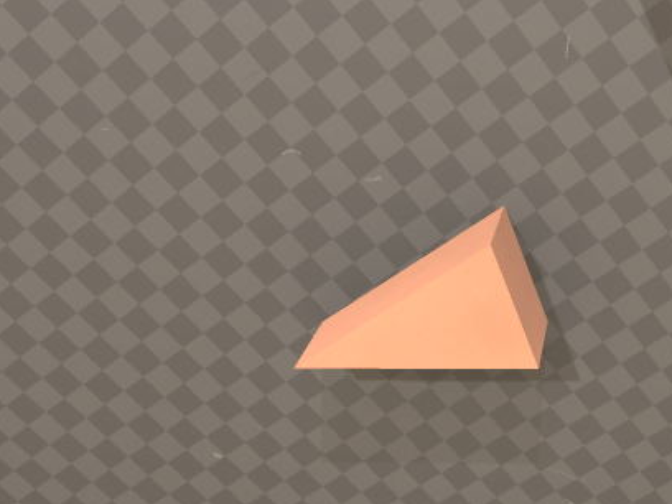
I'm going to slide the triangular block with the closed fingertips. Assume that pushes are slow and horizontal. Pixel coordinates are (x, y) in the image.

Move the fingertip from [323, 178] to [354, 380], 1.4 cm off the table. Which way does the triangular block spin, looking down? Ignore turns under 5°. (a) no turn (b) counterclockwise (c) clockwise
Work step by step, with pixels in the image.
In the image, it goes mostly down.
The center of mass is at [448, 305].
The push's line passes left of the center of mass.
Pushing down, left of the center of mass, turns it counterclockwise.
Answer: b
